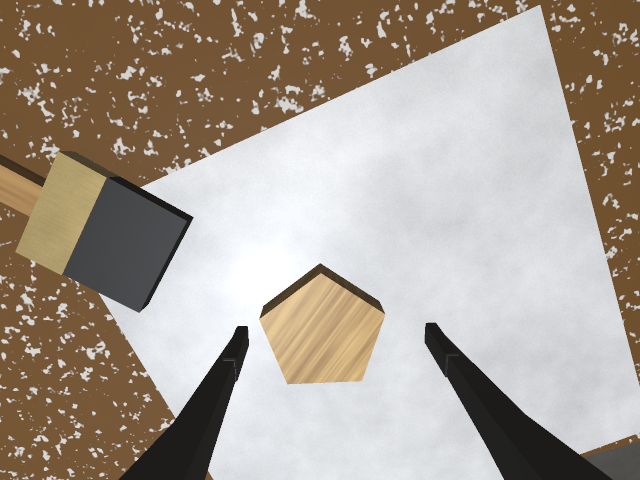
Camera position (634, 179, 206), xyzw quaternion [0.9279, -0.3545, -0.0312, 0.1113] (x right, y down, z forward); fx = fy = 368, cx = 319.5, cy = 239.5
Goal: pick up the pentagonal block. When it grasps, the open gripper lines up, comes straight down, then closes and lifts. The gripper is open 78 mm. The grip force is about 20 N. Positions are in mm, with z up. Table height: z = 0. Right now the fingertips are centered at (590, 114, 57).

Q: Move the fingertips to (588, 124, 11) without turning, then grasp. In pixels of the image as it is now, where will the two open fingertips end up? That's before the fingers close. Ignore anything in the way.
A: (247, 286) and (386, 284)

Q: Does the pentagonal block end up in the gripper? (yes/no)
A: no

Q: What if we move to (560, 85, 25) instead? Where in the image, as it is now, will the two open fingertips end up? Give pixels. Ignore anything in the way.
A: (256, 377) and (396, 374)

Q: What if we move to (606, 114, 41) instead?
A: (278, 299) and (440, 296)

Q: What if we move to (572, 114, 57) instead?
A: (219, 361) and (392, 357)

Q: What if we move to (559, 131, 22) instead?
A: (194, 319) and (339, 316)
